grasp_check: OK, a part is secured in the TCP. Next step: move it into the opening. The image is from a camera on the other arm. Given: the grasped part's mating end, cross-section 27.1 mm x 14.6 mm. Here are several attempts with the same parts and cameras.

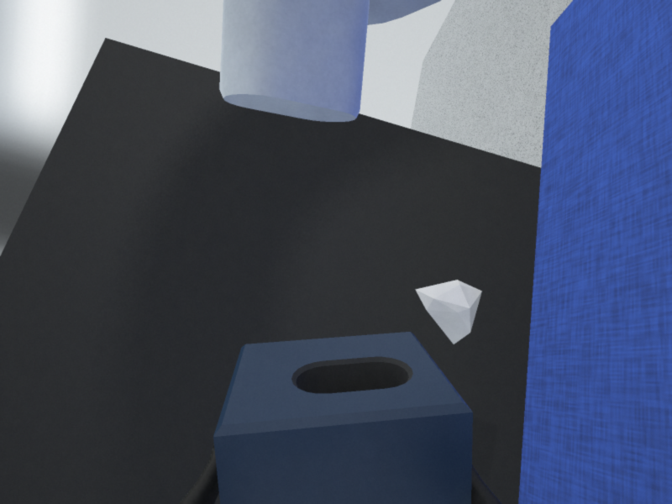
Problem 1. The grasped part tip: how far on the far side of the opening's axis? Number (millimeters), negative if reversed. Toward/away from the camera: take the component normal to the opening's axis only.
-13.5
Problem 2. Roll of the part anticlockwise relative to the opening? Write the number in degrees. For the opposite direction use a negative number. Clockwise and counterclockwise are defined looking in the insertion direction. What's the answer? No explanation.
28.5
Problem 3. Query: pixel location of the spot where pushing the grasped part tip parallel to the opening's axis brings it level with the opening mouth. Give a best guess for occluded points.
[310, 405]
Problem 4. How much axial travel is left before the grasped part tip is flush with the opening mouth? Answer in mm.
60.0 mm

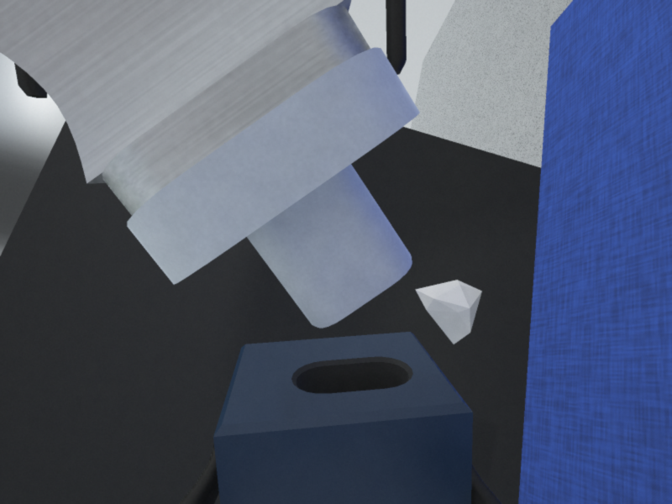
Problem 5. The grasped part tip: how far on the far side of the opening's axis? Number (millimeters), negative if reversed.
-4.1
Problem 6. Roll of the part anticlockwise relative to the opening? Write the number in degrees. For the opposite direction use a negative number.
-1.1
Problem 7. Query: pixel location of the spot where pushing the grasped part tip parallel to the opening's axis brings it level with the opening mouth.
[366, 381]
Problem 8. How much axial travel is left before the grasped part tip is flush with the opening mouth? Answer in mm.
21.5 mm

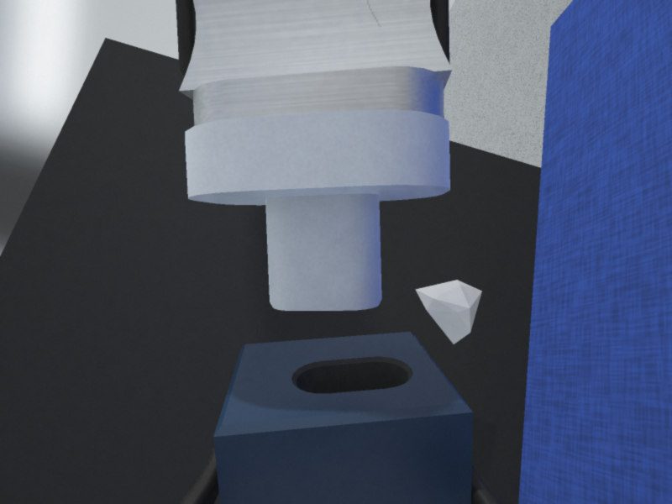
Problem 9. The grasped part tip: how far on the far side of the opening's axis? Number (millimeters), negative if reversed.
2.3
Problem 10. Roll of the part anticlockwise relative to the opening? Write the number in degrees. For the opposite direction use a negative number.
-12.3
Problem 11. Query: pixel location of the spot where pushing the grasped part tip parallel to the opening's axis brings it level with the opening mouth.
[328, 370]
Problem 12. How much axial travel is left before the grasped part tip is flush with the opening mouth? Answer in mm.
16.9 mm
